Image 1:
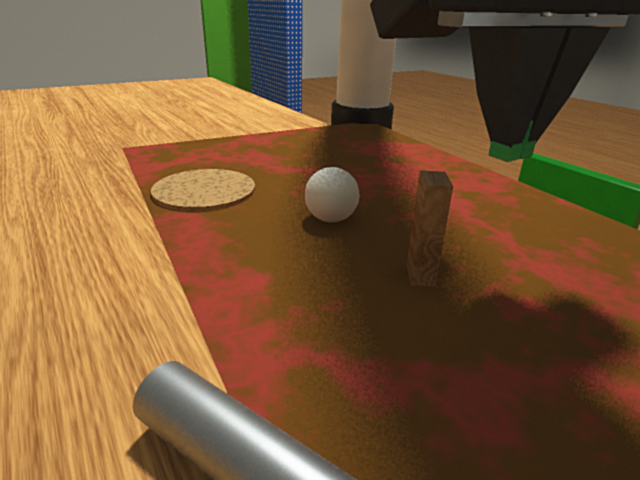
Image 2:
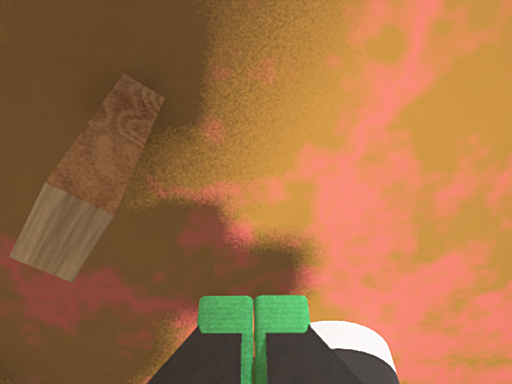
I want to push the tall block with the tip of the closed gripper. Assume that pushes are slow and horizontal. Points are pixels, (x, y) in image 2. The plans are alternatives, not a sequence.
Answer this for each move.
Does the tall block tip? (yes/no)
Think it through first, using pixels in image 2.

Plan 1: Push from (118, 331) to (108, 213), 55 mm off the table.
Center of mass: (102, 161)
The push is 55 mm up, and the edge of the base is 8 mm past the center of mass.
Tipping takes table friction over about 0.1, and most tables have more.
Answer: yes

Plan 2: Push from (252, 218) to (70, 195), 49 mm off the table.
Center of mass: (102, 161)
The push is 49 mm up, and the edge of the base is 8 mm past the center of mass.
Tipping takes table friction over about 0.2, and most tables have more.
Answer: yes
